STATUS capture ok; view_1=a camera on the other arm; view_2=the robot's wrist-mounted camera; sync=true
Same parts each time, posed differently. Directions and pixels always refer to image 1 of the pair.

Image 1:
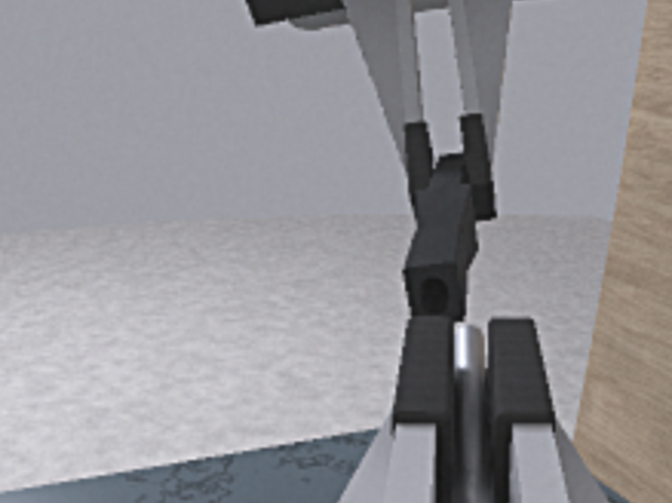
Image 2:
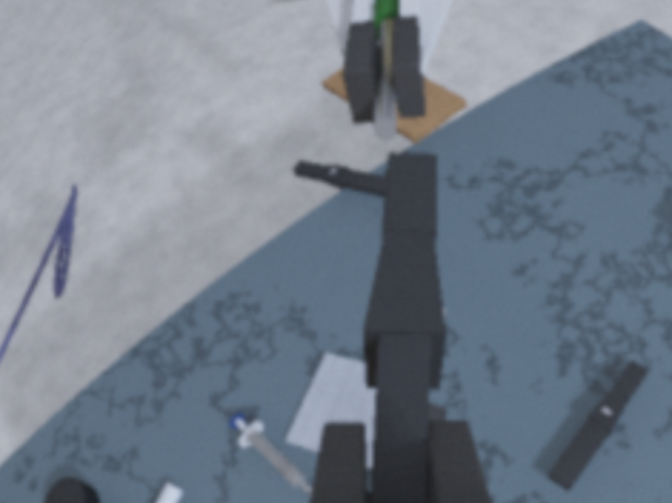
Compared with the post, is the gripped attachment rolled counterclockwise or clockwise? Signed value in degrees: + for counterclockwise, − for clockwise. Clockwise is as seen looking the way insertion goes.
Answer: -9
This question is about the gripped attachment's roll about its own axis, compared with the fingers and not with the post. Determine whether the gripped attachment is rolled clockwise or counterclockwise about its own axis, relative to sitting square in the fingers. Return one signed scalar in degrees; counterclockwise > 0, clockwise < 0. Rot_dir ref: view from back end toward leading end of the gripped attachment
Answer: 0
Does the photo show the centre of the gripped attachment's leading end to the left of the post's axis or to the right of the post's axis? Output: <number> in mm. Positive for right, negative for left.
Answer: -5.8
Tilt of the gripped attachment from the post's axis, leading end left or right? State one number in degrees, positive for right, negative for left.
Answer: -2
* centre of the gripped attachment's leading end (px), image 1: (434, 295)
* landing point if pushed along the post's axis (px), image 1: (430, 338)

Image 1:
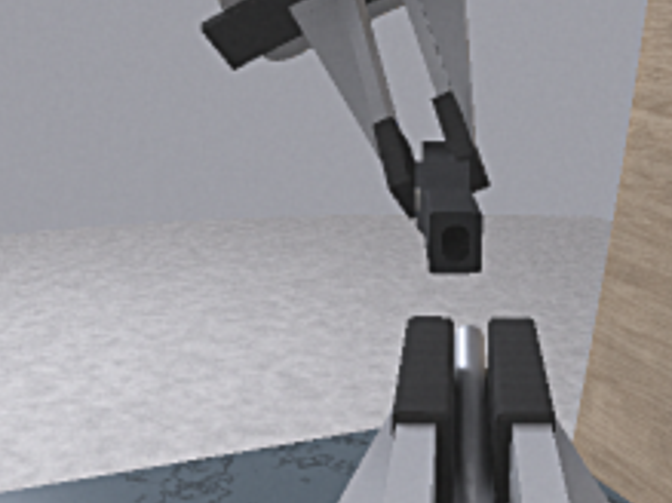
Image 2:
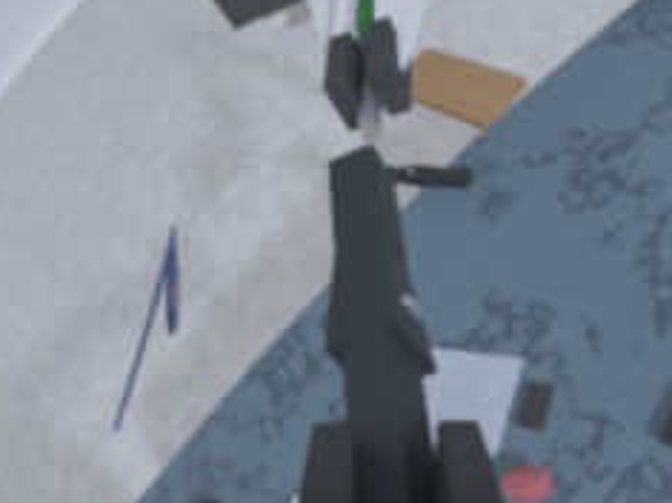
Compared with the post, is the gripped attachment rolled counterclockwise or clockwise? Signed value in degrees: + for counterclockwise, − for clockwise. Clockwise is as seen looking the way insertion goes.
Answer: 1
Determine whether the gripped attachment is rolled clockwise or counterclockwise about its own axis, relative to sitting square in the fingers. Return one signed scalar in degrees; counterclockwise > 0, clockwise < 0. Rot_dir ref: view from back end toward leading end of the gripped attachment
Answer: 25
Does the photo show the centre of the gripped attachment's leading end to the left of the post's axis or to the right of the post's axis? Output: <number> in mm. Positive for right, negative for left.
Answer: -2.2
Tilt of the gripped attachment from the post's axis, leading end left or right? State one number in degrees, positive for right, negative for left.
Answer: 5
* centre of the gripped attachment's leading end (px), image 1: (455, 243)
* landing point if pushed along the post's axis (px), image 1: (454, 294)

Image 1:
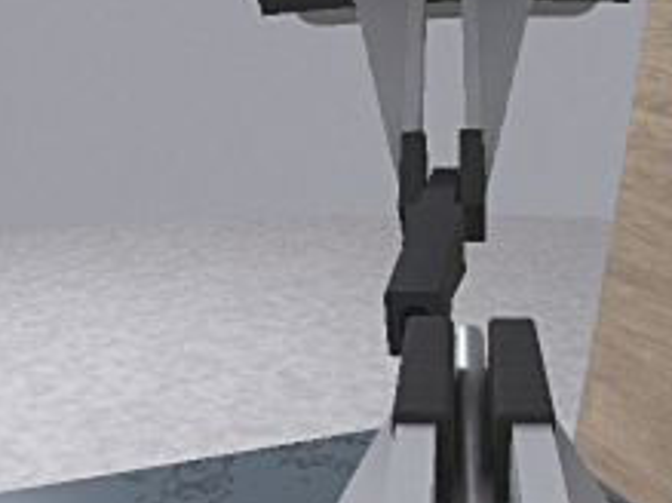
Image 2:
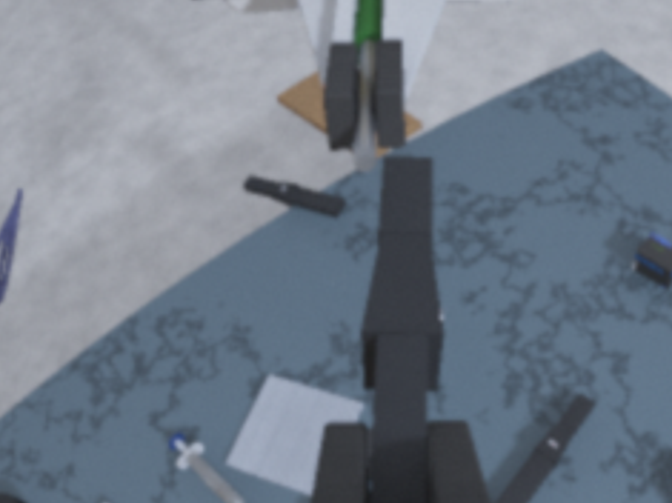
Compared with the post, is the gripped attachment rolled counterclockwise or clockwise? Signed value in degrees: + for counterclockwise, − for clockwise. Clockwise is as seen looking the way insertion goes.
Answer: -3
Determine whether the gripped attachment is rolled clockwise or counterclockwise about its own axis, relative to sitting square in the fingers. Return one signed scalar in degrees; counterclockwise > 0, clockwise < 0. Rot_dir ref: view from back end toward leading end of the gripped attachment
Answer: 0
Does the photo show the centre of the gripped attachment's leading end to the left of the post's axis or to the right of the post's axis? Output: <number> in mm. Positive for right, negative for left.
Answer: -8.4
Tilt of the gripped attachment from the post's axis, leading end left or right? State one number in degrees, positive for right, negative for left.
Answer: -2
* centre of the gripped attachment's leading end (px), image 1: (415, 325)
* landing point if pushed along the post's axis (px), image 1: (412, 343)
